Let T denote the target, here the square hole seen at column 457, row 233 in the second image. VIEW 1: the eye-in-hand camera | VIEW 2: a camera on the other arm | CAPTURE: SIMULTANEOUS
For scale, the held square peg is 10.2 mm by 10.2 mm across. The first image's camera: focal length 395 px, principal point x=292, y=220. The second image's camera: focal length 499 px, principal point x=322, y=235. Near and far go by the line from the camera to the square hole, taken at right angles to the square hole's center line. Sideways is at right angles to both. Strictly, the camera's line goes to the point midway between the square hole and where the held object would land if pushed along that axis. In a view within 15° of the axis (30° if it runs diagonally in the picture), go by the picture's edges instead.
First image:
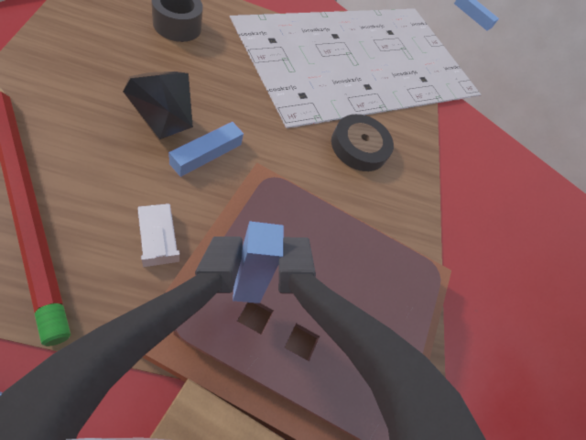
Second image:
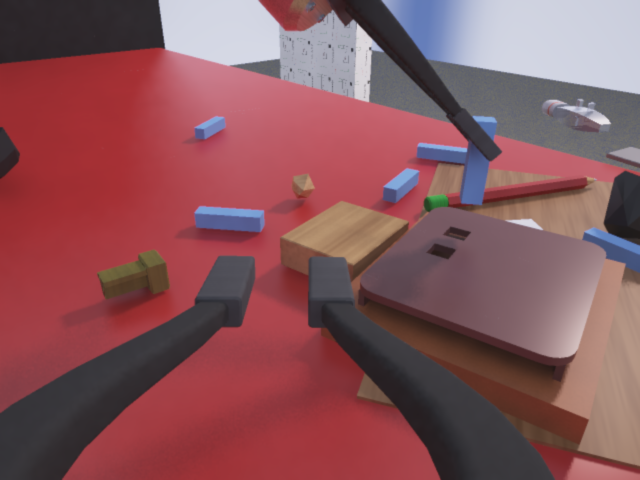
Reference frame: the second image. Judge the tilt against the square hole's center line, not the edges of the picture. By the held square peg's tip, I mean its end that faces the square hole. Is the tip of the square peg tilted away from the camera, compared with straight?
No
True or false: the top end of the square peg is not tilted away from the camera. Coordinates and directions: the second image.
False
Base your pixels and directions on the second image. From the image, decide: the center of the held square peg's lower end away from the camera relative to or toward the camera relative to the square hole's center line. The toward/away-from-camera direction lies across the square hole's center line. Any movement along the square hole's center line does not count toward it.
Away
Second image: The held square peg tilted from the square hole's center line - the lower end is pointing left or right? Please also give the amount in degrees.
Left, 1°
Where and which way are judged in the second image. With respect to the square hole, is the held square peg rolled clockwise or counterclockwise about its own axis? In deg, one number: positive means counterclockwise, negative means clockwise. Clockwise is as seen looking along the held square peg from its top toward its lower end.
25
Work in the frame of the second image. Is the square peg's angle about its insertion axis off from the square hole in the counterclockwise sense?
Yes.
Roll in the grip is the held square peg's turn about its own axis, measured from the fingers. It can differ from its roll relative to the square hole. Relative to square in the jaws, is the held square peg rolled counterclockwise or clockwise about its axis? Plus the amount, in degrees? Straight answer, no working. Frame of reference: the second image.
Clockwise, 1°
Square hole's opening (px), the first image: x=255, y=315
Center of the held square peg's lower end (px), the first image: x=247, y=289
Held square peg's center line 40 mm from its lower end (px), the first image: x=264, y=242
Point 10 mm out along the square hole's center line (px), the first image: x=260, y=308
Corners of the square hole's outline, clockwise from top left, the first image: x=250, y=297, x=273, y=310, x=261, y=334, x=237, y=320
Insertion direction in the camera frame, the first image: [-0.25, 0.47, 0.84]
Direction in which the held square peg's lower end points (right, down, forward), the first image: [-0.22, 0.49, 0.84]
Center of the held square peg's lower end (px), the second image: x=470, y=200
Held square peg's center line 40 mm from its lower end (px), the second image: x=483, y=124
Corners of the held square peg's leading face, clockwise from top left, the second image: x=459, y=195, x=479, y=197, x=481, y=204, x=461, y=203
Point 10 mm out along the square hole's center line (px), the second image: x=459, y=216
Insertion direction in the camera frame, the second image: [-0.01, 0.88, 0.48]
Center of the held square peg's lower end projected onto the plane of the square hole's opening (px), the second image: x=465, y=228
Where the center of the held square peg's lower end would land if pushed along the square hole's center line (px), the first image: x=241, y=302
